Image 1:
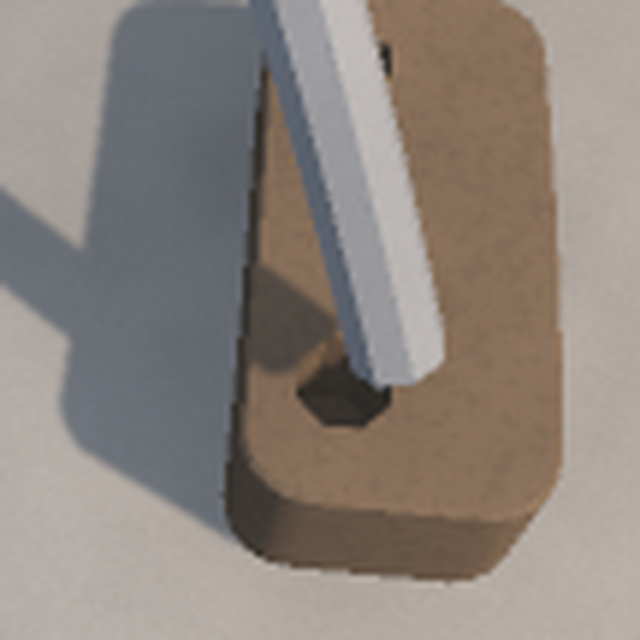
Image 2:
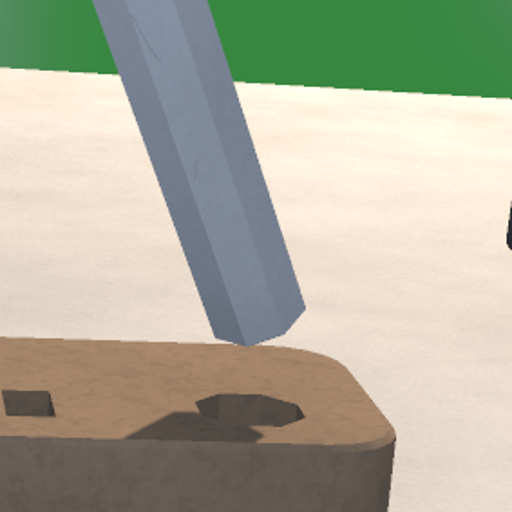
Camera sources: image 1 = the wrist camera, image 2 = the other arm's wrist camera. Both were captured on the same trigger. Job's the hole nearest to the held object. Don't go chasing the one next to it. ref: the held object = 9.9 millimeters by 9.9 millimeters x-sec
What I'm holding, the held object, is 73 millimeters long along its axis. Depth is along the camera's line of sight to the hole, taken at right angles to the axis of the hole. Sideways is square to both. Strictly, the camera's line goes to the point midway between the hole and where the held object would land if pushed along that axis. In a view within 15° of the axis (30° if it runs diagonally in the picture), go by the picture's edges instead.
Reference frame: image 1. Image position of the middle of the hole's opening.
(344, 382)
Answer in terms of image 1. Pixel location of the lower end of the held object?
(399, 357)
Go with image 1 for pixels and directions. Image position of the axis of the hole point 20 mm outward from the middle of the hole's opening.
(373, 296)
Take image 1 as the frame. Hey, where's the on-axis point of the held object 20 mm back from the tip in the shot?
(362, 203)
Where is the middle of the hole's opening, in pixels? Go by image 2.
(249, 409)
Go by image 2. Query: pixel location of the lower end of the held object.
(257, 314)
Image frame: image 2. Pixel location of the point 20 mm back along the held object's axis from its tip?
(206, 164)
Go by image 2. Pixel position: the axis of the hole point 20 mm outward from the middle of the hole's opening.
(266, 221)
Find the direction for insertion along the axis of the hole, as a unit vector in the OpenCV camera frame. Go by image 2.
[-0.05, 0.96, 0.29]
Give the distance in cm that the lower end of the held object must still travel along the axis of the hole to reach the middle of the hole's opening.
0.91 cm
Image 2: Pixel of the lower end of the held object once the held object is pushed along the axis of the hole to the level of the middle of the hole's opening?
(250, 396)
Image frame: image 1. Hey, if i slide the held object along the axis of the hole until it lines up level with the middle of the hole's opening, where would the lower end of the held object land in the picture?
(384, 394)
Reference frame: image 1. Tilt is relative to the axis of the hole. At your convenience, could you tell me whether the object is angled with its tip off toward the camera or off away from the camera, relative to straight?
Toward
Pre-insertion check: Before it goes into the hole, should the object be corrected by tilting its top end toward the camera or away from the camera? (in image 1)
Its top end should be tilted 18° toward the camera.
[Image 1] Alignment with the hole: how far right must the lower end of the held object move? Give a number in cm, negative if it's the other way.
-0.47
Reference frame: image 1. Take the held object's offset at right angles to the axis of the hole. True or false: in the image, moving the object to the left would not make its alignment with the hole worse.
True
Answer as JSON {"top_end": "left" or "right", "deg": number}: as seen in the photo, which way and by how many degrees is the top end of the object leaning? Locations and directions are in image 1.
{"top_end": "left", "deg": 26}
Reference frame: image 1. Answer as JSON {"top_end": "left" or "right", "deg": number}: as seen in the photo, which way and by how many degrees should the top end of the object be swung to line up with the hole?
{"top_end": "right", "deg": 26}
